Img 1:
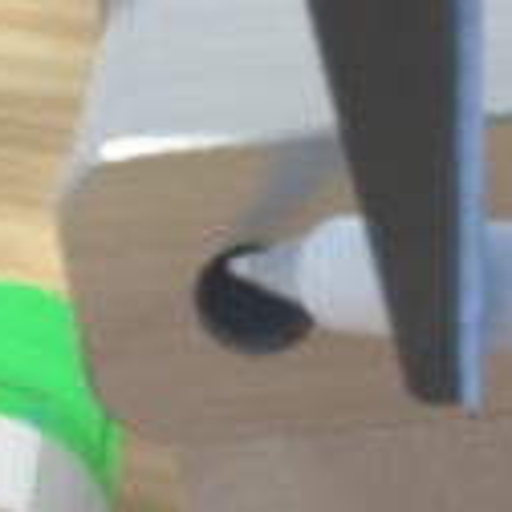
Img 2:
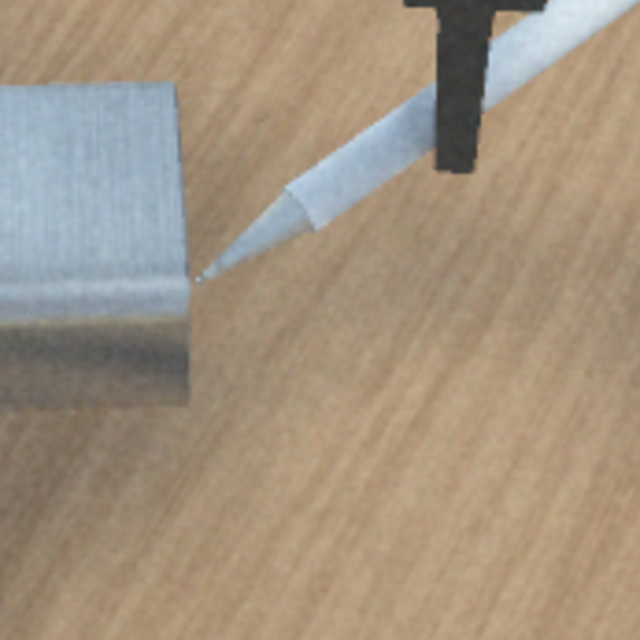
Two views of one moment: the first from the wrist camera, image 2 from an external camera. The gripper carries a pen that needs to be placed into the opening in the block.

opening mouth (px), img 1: (256, 301)
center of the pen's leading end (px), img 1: (233, 265)
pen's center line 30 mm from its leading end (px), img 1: (450, 282)
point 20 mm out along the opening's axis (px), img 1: (248, 428)
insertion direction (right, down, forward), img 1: [-0.11, -0.54, 0.83]
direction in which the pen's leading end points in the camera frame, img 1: [-0.57, -0.17, 0.80]
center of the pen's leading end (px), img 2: (197, 282)
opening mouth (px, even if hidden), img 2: (188, 296)
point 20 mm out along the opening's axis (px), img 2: (334, 292)
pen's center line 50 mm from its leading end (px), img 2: (487, 77)
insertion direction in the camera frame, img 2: [-1.00, 0.04, -0.04]
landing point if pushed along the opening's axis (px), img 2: (188, 282)
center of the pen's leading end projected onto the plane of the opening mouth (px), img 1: (234, 259)
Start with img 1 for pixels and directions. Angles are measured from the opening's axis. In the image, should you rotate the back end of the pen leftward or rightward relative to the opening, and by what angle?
Leftward, 25.6°
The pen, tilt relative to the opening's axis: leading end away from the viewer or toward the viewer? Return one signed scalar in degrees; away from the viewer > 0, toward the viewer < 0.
24.2
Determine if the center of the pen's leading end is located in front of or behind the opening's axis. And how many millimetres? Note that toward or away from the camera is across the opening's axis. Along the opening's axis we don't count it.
in front, 3.1 mm
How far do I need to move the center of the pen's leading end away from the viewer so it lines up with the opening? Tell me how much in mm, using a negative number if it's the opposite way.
3.1
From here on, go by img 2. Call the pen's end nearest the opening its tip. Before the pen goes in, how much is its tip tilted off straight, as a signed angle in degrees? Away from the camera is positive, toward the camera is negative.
-14.1°
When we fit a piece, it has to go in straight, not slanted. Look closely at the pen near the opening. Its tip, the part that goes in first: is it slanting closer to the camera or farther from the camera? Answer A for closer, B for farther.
A
